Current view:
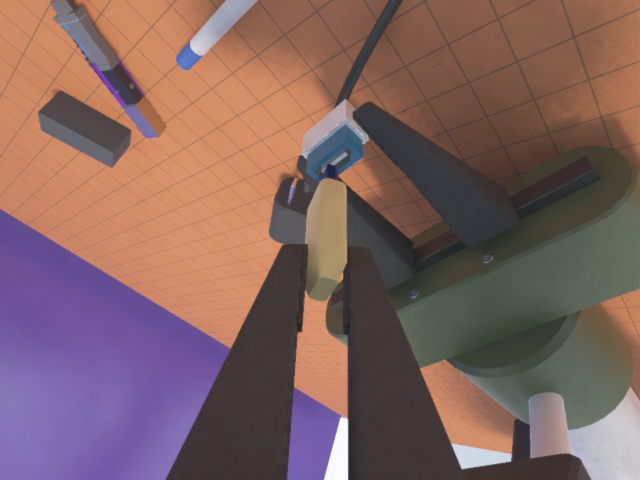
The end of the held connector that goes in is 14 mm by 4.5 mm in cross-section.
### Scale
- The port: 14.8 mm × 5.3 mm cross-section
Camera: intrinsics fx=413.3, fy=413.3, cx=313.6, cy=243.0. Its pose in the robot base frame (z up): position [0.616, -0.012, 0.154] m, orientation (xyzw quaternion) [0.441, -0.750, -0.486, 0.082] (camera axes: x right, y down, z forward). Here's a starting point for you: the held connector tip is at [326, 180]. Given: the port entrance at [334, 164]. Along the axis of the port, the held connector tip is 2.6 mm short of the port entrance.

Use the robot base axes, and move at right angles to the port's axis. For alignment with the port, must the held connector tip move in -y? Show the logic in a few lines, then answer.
Move right ≈ 2.3 mm, along [-0.59, -0.76, -0.26]
Move away from the camera ≈ -4.7 mm, along [-0.80, 0.56, 0.19]
y: 2.3 × -0.76 + -4.7 × 0.56 = -4.4 mm
So: yes
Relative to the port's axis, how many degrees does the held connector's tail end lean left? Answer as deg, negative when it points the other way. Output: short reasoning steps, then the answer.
Tip at [326, 180]
30 mm back along its center line: [324, 246]
If it were straight, that would be at [324, 242]
The difference has a component of 0.1 px left
At about 3.43 px/mm, that's 0.1 / 3.43 = 0.0 mm
Its tail end leans asin(0.0 / 30) = 0° that way
So: 0
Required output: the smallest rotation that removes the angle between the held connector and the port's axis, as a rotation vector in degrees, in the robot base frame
[2, 2, 1]
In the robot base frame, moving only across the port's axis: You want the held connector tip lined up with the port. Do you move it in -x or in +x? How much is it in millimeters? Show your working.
Move right ≈ 2.3 mm, along [-0.59, -0.76, -0.26]
Move away from the camera ≈ -4.7 mm, along [-0.80, 0.56, 0.19]
x: 2.3 × -0.59 + -4.7 × -0.8 = 2.4 mm
So: +x, 2.4 mm
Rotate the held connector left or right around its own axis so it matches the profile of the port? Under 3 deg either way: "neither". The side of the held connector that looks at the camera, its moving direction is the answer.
right
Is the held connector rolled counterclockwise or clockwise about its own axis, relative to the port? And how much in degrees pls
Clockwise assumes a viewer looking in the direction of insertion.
counterclockwise, 27 deg
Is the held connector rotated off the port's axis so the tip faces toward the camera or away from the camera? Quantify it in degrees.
toward, 3 deg
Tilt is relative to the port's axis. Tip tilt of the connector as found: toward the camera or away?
As found, the tip is tilted 3° toward the camera.
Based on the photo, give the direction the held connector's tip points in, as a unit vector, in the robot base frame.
[0.05, 0.30, -0.95]
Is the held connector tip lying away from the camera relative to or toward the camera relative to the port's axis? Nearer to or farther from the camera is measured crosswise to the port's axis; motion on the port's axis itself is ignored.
away
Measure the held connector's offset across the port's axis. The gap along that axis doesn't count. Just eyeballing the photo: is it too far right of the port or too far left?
It's too far left.
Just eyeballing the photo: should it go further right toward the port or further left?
It should go further right.
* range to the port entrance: 14.2 cm
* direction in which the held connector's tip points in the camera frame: [0.04, -0.75, 0.66]
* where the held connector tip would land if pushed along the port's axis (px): [327, 175]
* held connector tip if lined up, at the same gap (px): [334, 168]
